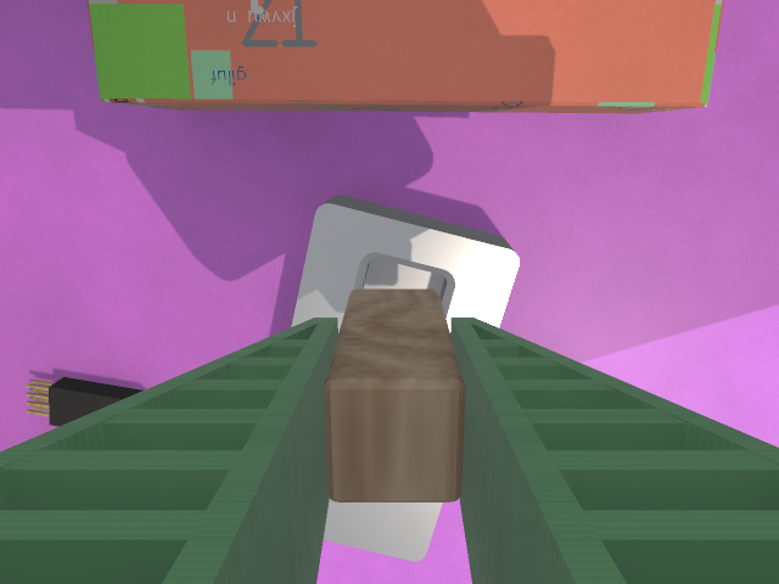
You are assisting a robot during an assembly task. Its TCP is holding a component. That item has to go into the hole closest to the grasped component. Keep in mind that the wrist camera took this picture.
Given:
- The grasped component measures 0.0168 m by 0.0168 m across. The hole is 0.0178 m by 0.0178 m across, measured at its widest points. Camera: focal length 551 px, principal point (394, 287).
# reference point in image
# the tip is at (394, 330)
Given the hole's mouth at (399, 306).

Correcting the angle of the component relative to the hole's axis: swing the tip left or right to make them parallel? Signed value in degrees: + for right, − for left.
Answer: +3
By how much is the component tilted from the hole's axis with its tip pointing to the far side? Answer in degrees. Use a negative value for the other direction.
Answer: 0
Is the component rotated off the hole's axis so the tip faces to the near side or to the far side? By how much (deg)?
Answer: 0 degrees
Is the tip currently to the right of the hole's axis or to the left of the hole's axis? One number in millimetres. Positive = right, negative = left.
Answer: -0.3
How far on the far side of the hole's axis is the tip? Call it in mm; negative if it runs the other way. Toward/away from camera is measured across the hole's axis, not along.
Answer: -0.1
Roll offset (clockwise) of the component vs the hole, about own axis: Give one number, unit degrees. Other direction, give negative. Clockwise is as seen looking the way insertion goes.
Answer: -14
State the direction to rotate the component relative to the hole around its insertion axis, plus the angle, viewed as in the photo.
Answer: clockwise, 14°
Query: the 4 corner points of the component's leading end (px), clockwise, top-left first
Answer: (354, 292), (434, 292), (432, 366), (356, 366)
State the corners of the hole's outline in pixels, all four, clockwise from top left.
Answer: (368, 258), (449, 278), (428, 353), (350, 333)
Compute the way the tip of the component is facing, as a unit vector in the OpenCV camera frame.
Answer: [0.00, -0.27, 0.96]
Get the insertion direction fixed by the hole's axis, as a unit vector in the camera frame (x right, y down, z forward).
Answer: [0.05, -0.27, 0.96]
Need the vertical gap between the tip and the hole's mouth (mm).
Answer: 15.1 mm
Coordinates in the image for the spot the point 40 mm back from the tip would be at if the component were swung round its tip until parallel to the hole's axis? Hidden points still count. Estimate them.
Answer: (379, 441)
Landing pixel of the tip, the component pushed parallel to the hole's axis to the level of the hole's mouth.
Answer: (397, 306)
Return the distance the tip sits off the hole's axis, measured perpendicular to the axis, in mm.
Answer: 0.3 mm
